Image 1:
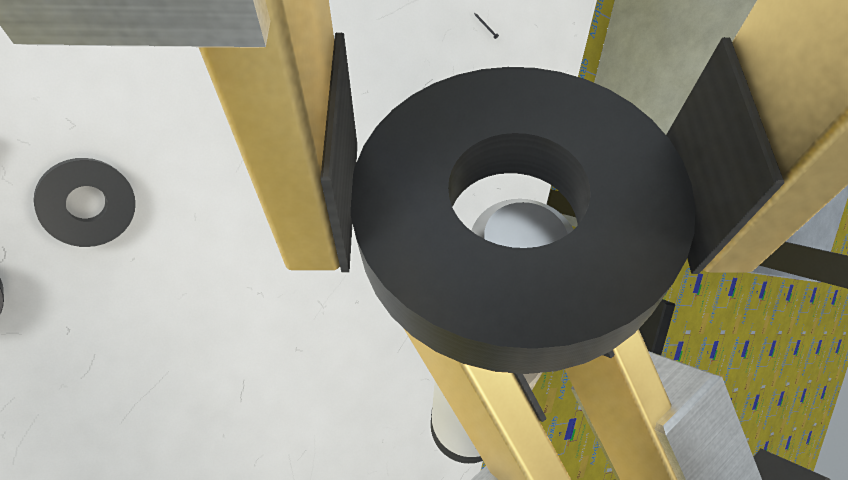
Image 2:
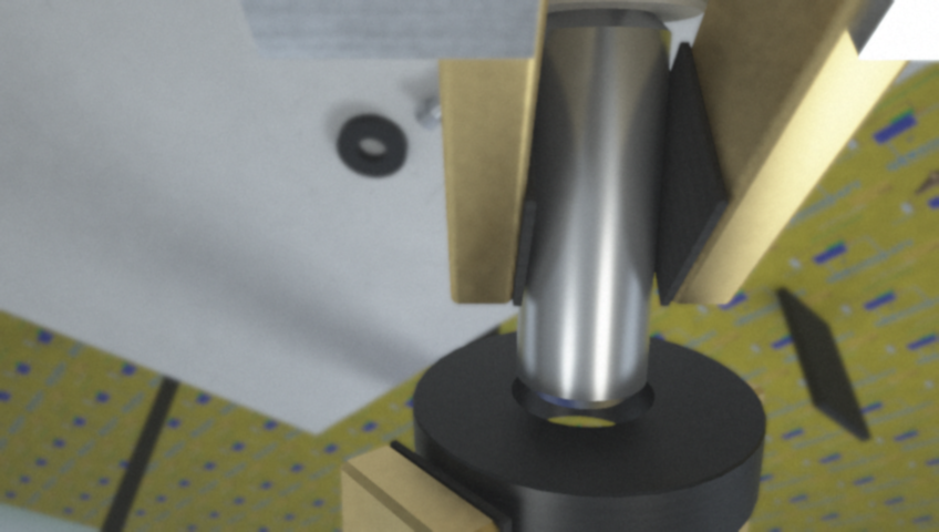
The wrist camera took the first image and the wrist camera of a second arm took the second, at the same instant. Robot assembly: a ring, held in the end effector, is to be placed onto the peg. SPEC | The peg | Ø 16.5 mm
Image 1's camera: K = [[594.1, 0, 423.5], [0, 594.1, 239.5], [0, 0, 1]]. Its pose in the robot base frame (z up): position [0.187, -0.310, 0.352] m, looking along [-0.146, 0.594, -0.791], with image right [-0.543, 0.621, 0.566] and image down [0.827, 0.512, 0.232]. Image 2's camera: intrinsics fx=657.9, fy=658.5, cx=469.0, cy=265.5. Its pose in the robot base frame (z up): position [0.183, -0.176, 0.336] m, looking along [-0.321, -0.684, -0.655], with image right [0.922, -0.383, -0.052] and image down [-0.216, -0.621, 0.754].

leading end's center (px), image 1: (512, 224)
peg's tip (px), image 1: (526, 237)
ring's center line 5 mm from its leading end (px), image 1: (515, 205)
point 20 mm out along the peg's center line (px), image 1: (553, 152)
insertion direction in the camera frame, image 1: [-0.01, 0.50, 0.87]
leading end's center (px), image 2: (581, 389)
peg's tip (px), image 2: (579, 387)
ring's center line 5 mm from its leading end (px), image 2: (581, 423)
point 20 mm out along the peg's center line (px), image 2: (572, 523)
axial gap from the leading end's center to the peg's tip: 1.4 mm
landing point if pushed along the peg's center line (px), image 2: (582, 379)
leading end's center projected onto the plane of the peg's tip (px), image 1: (511, 229)
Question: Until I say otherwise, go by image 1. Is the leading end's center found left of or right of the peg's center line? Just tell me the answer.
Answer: left
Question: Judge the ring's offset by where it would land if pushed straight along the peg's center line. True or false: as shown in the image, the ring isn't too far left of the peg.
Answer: False
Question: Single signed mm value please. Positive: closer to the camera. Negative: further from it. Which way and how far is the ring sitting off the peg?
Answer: -0.6
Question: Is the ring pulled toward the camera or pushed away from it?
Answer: pushed
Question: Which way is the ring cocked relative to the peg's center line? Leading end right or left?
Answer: right
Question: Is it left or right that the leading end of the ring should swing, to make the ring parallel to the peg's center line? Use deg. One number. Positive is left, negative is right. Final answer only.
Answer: 3
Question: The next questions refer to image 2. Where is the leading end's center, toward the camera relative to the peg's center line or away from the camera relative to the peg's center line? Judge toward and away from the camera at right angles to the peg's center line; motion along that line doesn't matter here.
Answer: away
